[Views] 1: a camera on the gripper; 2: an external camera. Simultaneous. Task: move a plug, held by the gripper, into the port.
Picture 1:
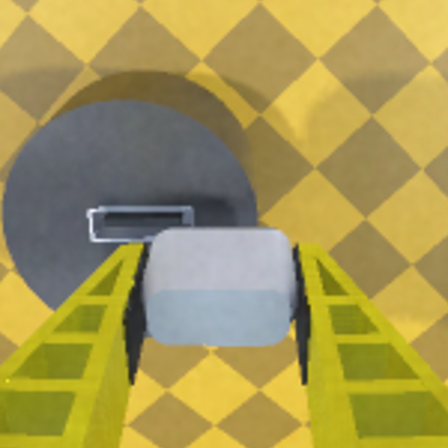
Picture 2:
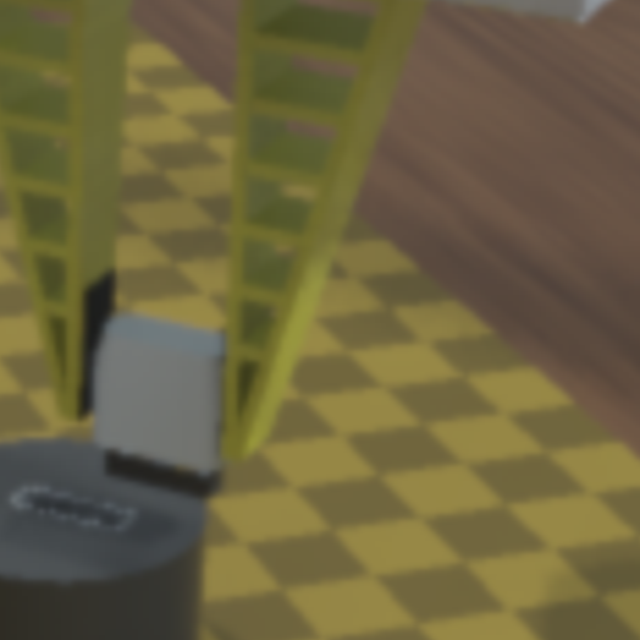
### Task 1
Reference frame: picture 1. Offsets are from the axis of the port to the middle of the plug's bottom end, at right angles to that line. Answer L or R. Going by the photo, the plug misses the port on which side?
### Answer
R
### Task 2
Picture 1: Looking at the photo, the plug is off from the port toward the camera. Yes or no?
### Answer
Yes
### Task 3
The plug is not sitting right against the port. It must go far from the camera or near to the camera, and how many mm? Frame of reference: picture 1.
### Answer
Far from the camera, by 3.9 mm.
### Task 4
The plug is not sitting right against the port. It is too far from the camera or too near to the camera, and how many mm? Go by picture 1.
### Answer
Too near to the camera, by 3.9 mm.
